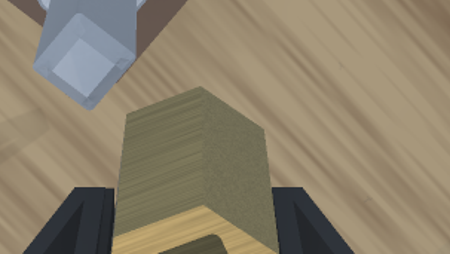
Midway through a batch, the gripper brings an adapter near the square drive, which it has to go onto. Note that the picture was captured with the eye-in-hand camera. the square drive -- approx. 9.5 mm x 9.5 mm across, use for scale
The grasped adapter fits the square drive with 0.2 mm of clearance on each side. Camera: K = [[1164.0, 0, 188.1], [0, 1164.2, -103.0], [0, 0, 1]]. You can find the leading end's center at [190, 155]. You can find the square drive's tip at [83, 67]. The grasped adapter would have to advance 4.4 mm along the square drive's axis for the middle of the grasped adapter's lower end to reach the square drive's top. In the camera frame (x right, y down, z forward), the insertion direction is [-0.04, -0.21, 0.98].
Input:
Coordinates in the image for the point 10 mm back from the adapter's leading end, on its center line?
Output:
[190, 201]

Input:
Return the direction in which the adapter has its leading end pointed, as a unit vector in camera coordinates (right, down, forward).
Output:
[0.00, -0.31, 0.95]

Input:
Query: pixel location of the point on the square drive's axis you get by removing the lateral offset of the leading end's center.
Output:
[81, 80]

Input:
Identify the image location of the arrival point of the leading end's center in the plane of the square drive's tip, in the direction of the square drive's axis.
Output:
[189, 140]

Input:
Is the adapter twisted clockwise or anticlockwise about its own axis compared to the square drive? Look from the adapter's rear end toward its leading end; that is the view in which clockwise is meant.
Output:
clockwise

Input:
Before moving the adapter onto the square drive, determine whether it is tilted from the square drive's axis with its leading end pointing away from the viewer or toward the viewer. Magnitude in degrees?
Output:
toward, 6 degrees

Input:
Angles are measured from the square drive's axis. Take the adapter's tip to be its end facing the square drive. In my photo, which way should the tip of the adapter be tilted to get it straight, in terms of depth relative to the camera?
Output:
Away from the camera

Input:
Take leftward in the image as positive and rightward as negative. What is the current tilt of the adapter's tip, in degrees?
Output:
-2°

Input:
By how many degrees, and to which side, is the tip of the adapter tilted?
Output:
2° to the right

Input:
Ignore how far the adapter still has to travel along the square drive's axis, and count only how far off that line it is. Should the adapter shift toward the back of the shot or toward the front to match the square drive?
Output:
Toward the front

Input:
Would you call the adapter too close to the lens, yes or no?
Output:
No

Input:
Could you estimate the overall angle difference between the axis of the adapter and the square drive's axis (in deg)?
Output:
6 degrees
